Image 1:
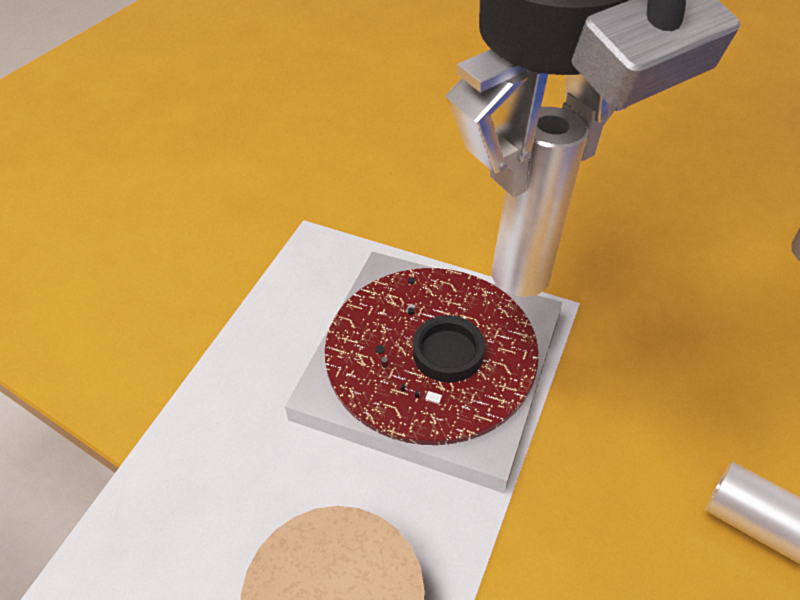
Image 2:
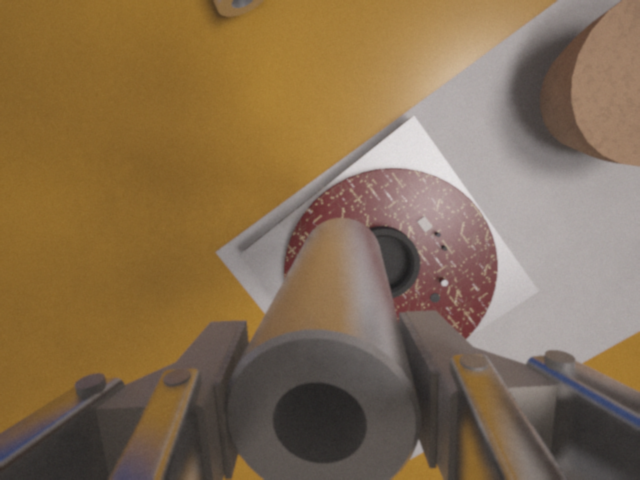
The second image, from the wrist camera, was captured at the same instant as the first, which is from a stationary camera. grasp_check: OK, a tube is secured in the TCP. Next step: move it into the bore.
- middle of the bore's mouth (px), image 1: [448, 343]
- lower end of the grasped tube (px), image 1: [520, 275]
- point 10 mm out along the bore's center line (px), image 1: [449, 334]
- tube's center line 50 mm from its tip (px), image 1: [533, 215]
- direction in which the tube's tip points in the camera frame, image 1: [-0.03, 0.68, 0.73]
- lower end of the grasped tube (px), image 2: [341, 256]
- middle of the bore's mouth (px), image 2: [383, 265]
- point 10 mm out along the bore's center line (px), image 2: [385, 269]
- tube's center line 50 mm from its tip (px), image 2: [336, 296]
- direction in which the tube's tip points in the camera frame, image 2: [0.09, -0.23, 0.97]
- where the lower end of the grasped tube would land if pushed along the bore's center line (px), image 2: [338, 224]
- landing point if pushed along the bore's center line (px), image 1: [508, 352]

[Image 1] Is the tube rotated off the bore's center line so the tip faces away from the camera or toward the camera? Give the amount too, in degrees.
toward, 3°

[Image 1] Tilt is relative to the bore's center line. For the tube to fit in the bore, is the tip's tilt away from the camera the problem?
No

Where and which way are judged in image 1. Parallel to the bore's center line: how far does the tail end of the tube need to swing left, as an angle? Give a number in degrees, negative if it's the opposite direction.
2

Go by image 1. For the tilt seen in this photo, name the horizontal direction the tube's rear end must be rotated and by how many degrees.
Left, 2°

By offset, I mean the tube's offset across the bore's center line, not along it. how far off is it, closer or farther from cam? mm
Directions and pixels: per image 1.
closer, 2 mm

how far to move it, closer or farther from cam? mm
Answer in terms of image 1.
farther, 2 mm
